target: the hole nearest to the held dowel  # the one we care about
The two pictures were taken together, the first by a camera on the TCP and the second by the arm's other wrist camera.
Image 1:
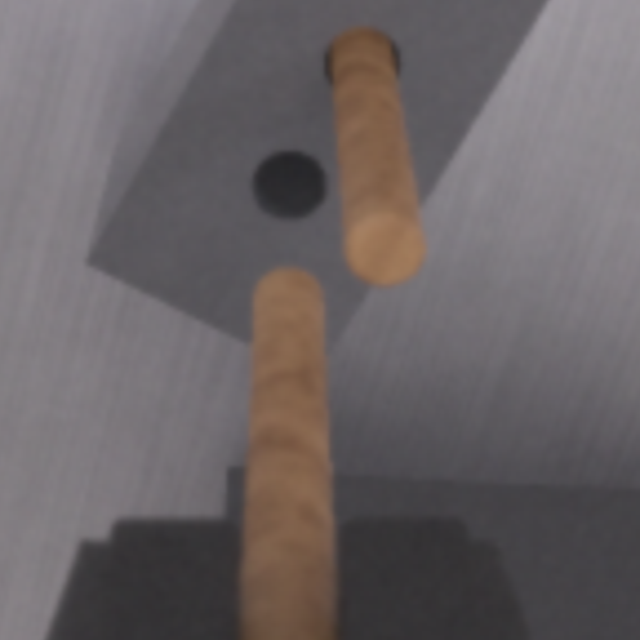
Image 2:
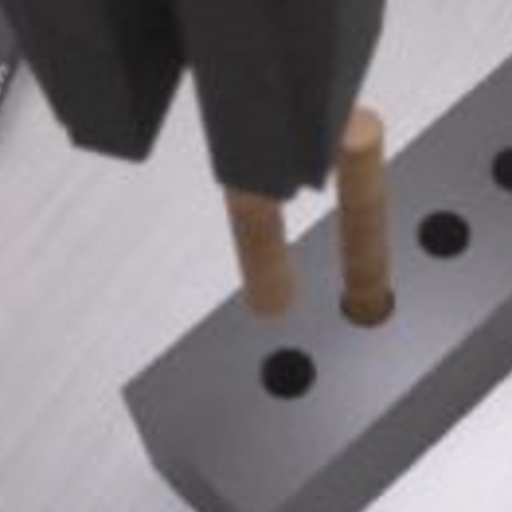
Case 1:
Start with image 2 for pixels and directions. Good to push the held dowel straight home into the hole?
Yes. It's lined up and straight, so slide it straight in.
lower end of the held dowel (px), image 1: (288, 296)
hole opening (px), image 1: (289, 185)
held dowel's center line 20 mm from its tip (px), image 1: (288, 460)
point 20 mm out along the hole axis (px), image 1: (289, 308)
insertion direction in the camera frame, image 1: [0.00, -0.20, 0.98]
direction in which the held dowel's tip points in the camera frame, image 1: [0.00, -0.20, 0.98]
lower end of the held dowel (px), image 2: (270, 296)
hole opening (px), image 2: (287, 373)
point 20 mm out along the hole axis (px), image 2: (270, 279)
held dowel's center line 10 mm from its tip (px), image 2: (260, 241)
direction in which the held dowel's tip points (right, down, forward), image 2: [0.02, 0.53, 0.85]
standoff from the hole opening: 17.4 mm
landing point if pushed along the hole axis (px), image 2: (285, 377)
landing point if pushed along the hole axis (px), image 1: (288, 191)
